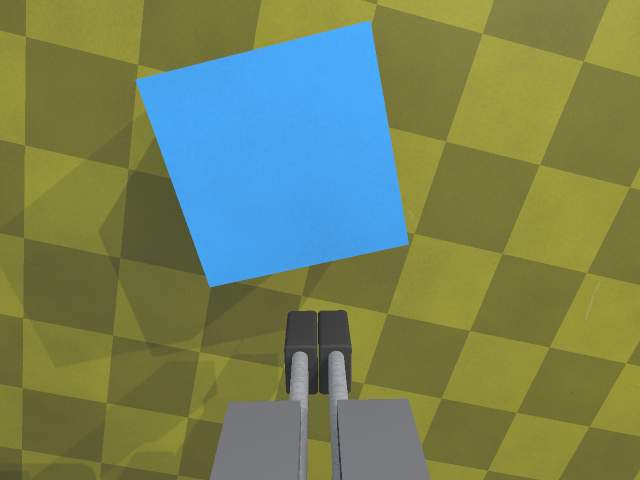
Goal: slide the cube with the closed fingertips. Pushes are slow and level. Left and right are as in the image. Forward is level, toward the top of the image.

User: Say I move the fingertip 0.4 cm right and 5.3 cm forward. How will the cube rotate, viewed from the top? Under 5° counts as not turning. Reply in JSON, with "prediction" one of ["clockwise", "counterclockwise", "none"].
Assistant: {"prediction": "counterclockwise"}
